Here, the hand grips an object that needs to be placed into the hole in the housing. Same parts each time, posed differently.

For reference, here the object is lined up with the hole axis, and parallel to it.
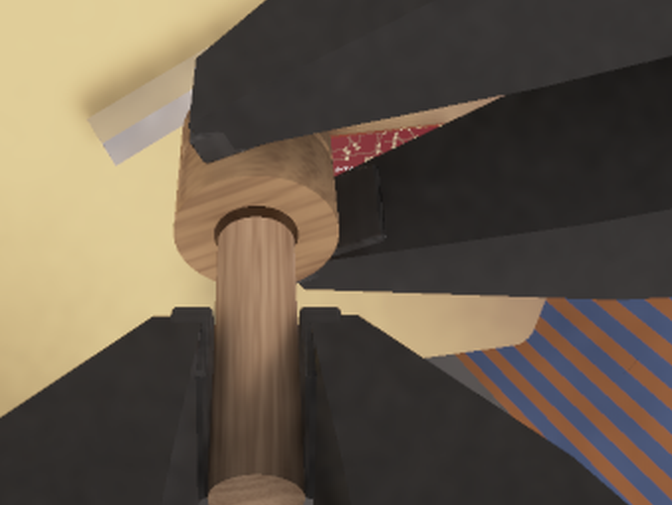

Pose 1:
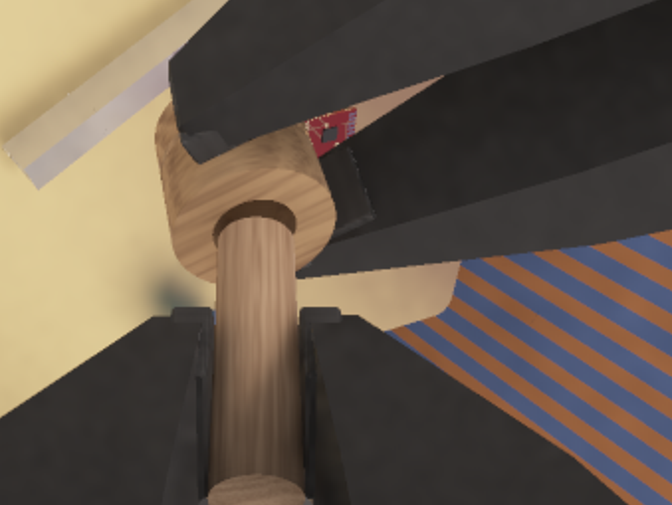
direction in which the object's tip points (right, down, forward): [-0.01, -0.67, 0.74]
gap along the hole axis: 1.2 mm

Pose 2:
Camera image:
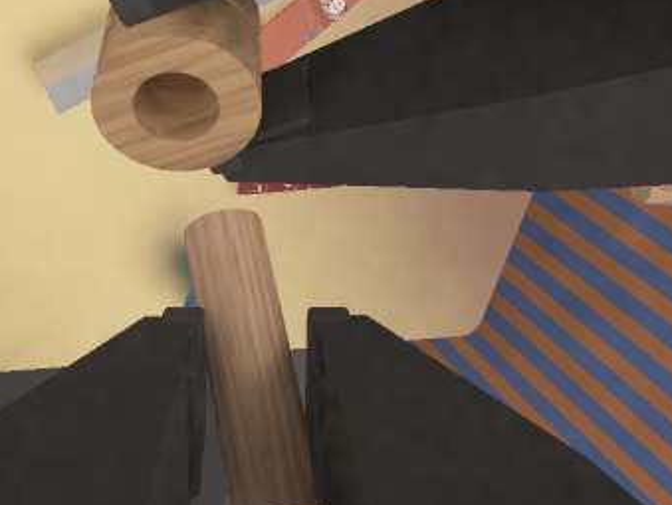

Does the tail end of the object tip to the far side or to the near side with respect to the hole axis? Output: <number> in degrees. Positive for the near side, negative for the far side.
-17
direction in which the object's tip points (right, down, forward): [-0.20, -0.84, 0.51]
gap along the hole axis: 12.6 mm

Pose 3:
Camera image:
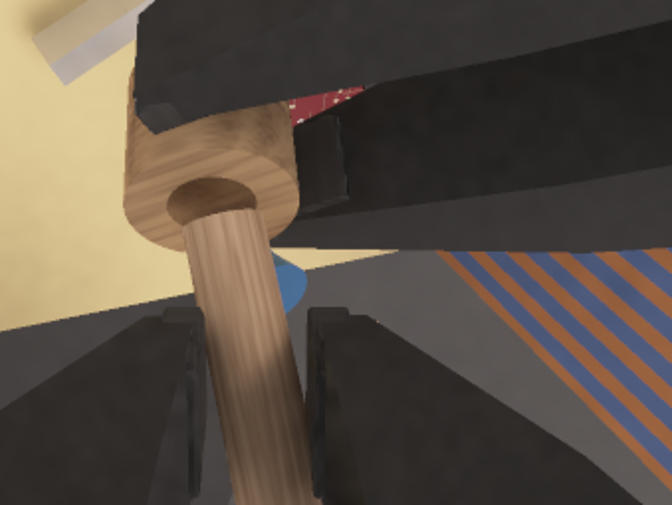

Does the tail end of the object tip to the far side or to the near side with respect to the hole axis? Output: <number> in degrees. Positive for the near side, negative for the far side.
-23
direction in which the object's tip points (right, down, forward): [-0.21, -0.94, 0.28]
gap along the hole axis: 3.4 mm

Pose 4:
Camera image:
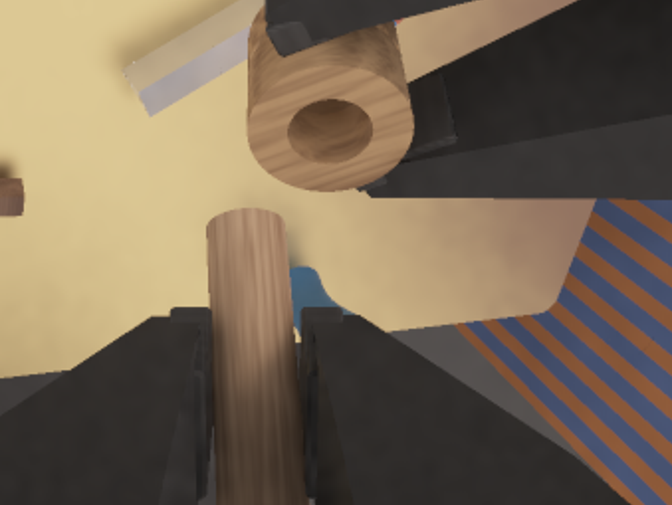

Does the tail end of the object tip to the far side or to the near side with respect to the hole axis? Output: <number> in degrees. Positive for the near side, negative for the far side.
-16
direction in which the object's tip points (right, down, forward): [-0.07, -0.84, 0.53]
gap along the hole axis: 12.4 mm

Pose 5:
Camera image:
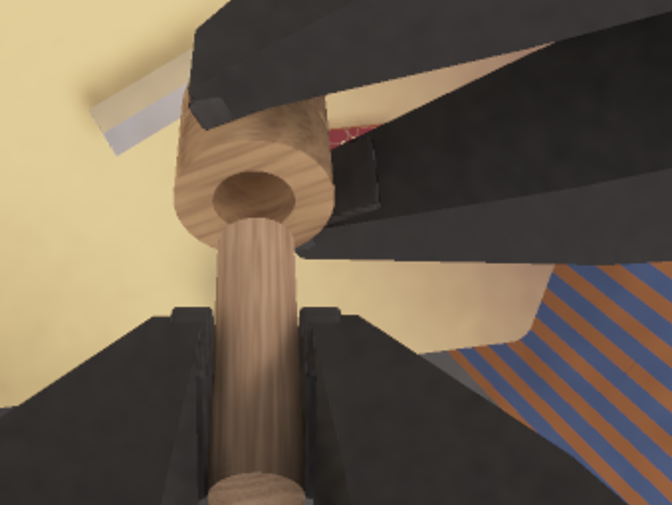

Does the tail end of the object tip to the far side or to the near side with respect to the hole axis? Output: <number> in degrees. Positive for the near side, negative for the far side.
0
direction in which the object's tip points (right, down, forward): [-0.01, -0.66, 0.75]
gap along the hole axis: 7.5 mm

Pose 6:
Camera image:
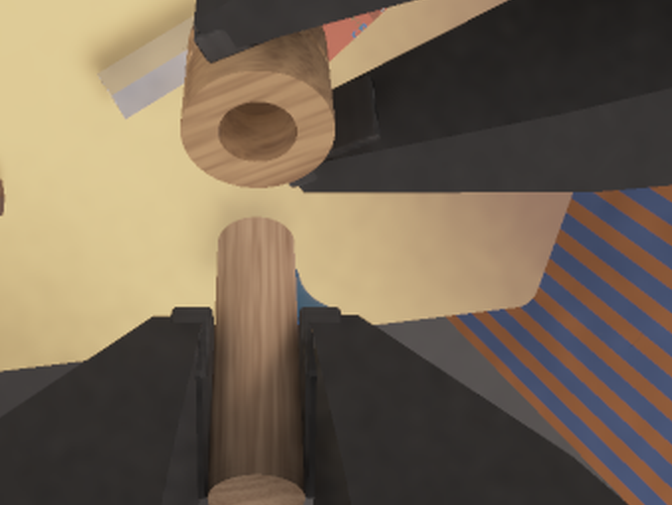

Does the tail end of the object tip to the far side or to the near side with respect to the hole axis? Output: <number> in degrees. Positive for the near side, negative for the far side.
0
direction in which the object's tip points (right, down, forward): [-0.01, -0.67, 0.74]
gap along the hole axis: 18.9 mm

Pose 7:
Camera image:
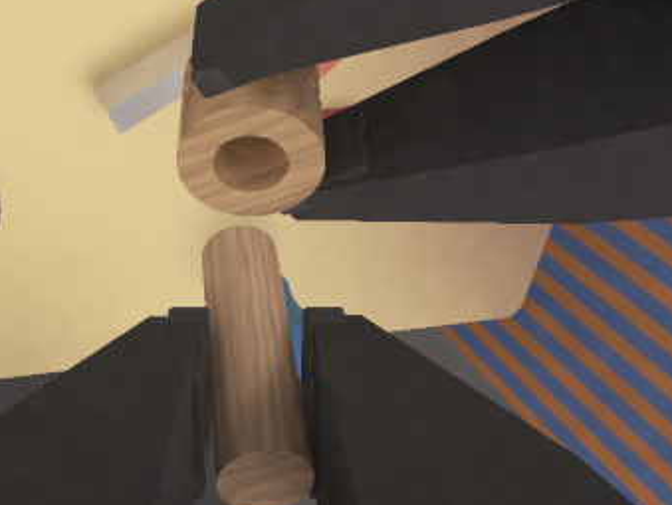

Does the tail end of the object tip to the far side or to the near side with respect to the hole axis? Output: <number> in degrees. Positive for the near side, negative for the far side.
8
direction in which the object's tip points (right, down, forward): [-0.10, -0.56, 0.83]
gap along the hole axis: 19.7 mm
